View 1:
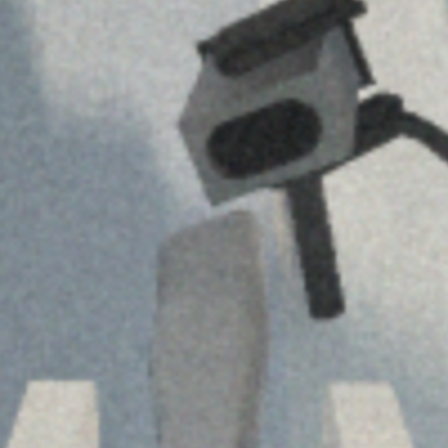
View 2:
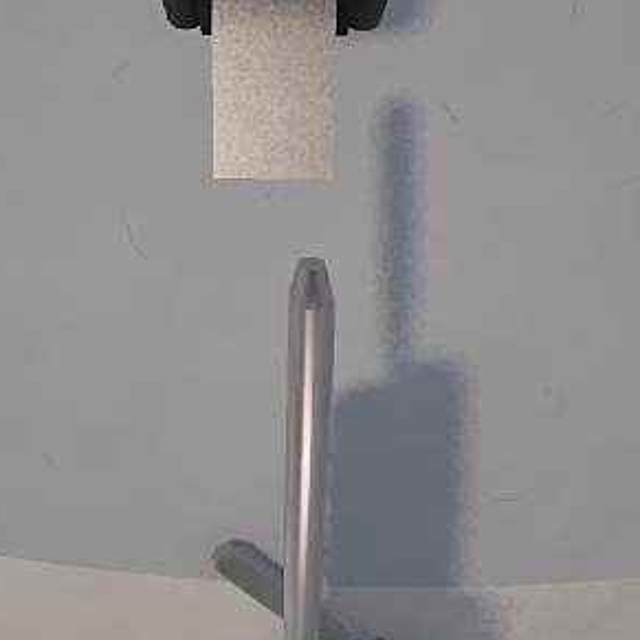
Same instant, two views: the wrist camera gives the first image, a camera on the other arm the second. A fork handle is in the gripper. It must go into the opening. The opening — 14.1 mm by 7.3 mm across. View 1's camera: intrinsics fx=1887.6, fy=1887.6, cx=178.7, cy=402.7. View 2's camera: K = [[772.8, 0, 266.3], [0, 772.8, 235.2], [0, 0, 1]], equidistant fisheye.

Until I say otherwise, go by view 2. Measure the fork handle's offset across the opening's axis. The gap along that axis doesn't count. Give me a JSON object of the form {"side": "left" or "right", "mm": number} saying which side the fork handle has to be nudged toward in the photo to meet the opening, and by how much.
{"side": "left", "mm": 4.4}

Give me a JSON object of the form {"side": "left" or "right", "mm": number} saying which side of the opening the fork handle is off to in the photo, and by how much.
{"side": "right", "mm": 4.4}

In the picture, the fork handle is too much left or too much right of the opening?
Too much right

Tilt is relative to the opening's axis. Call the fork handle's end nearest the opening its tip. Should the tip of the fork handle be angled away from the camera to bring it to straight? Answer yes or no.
no

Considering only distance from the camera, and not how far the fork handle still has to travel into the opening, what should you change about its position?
Move it closer to the camera

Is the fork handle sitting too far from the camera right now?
Yes

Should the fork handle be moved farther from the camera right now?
No
